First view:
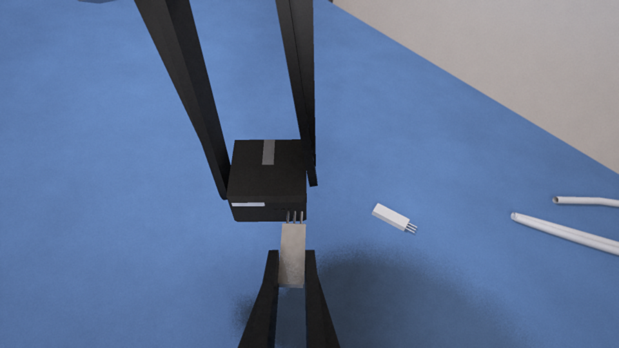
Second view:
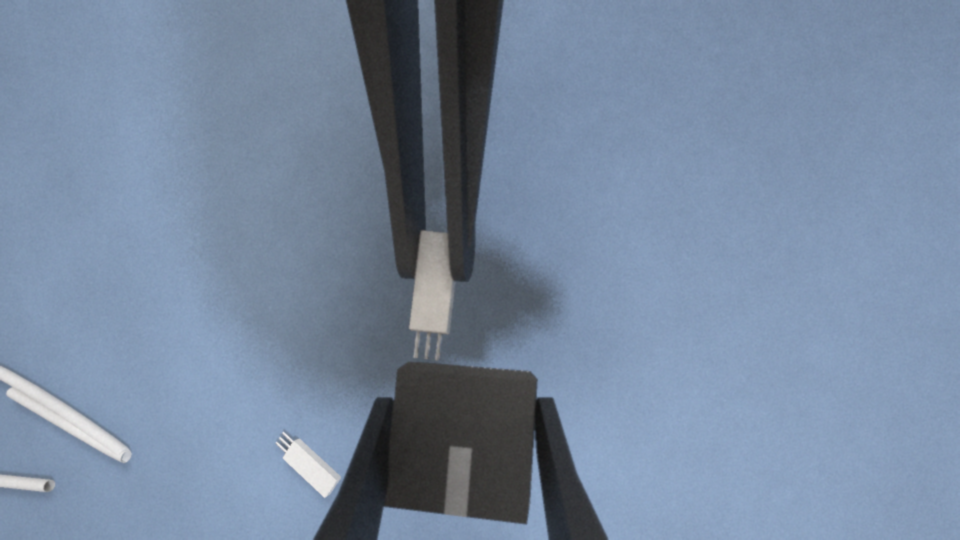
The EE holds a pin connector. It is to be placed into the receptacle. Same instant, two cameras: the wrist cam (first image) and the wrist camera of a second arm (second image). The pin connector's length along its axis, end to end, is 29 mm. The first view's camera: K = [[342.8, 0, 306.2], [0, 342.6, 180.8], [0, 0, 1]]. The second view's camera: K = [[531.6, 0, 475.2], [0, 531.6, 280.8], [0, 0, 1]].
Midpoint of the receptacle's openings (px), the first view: [283, 209]
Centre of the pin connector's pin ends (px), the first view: [294, 211]
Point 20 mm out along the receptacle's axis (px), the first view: [281, 258]
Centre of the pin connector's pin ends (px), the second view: [426, 358]
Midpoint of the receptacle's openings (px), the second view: [445, 364]
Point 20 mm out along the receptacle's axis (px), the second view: [452, 276]
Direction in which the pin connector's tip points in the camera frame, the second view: [-0.11, 0.99, -0.10]
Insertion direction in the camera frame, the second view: [-0.08, 0.99, -0.15]
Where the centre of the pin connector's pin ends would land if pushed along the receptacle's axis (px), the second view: [425, 362]
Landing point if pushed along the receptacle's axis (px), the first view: [294, 209]
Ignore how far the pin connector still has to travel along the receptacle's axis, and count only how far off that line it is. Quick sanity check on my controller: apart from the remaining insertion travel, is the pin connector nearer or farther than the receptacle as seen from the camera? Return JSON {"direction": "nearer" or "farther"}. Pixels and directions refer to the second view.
{"direction": "farther"}
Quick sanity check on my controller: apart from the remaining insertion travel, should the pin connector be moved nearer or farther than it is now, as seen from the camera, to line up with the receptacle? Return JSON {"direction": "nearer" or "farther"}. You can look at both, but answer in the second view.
{"direction": "nearer"}
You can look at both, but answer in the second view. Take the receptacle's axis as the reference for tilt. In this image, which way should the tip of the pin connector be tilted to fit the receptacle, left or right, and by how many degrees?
Right, 2 degrees
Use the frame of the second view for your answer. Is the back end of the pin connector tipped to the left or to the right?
right
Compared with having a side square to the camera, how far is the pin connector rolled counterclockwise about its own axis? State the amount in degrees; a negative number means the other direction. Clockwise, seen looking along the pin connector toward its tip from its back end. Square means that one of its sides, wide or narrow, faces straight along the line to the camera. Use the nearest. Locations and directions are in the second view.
-14
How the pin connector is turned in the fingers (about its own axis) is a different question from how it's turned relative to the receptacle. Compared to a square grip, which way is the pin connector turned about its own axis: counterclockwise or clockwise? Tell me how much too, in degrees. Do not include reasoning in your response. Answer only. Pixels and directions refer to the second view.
0°
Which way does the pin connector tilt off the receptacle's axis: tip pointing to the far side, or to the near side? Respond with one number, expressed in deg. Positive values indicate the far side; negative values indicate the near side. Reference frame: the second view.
3
